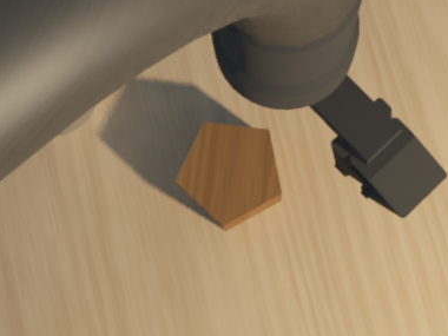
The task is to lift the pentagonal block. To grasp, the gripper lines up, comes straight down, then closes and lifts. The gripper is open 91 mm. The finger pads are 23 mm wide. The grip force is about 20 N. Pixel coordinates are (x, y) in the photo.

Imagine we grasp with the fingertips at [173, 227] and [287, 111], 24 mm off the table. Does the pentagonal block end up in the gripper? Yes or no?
Yes
